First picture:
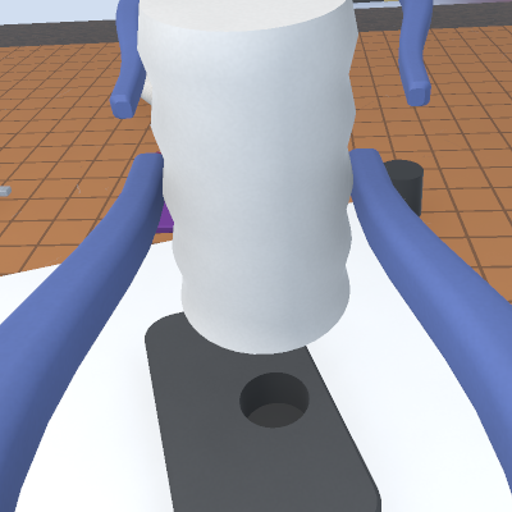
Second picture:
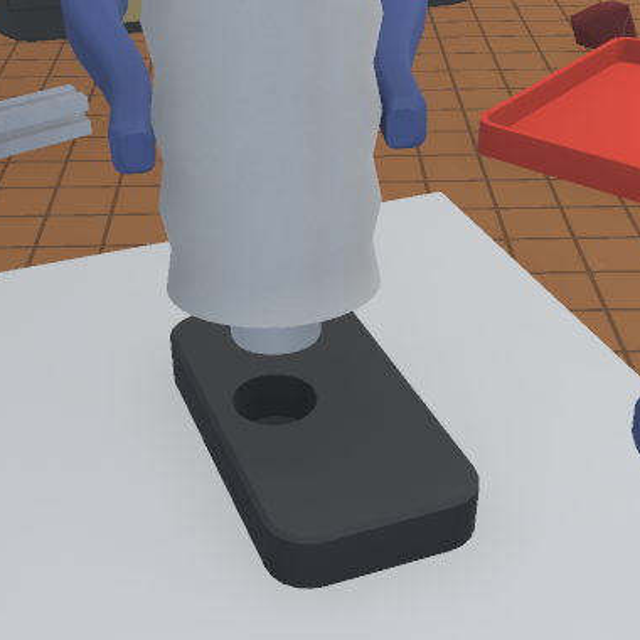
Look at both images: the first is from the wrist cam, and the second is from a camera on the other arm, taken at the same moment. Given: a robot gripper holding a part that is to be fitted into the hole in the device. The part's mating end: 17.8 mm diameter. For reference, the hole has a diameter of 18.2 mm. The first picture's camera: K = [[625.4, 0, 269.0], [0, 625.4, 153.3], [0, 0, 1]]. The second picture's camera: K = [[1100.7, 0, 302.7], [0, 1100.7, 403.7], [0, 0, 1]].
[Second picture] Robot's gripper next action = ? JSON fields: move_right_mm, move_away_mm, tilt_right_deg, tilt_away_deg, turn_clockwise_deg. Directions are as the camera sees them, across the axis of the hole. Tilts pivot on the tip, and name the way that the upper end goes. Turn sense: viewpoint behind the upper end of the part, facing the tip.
{"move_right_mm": -0.7, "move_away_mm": 6.7, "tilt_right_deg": 1, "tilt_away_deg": -7, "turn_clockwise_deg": 0}
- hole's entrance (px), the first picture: [274, 398]
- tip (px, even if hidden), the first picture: [267, 318]
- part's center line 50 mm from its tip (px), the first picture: [256, 154]
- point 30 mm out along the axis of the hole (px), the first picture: [267, 307]
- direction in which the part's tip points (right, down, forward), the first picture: [0.05, 0.84, 0.54]
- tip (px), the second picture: [276, 334]
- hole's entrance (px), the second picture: [274, 399]
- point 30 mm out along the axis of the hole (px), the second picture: [270, 277]
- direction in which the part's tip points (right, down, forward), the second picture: [0.03, 0.86, 0.50]
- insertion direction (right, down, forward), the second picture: [0.01, 0.80, 0.60]
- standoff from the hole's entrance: 20.8 mm
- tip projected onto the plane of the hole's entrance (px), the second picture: [278, 418]
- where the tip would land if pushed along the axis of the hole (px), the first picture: [272, 379]
